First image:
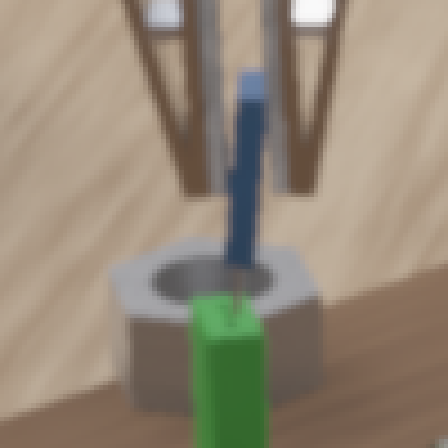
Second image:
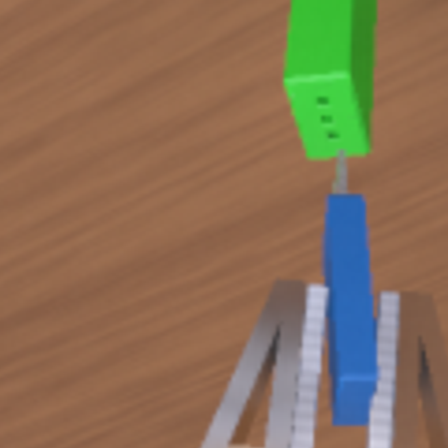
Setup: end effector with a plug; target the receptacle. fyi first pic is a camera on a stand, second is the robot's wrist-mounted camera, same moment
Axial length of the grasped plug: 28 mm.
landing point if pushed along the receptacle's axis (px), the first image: (238, 329)
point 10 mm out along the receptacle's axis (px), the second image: (322, 195)
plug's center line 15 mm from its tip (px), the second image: (347, 289)

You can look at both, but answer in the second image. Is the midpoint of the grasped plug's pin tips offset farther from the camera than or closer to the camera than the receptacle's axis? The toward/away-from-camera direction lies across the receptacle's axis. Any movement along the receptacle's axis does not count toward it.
farther

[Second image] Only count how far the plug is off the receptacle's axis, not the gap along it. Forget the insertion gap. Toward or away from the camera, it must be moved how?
Toward the camera
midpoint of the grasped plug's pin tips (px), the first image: (237, 304)
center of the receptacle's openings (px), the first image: (227, 315)
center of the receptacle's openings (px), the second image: (328, 120)
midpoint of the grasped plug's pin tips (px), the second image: (339, 168)
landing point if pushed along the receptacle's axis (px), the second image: (340, 146)

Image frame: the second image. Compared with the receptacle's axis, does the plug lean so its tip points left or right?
left

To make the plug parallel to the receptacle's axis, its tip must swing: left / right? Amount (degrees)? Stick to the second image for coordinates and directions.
6 degrees right

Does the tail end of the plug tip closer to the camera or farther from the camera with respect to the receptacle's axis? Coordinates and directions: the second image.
farther

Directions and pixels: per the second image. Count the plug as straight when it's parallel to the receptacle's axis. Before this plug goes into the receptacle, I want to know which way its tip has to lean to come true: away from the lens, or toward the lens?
Away from the lens
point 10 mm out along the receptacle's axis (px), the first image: (224, 235)
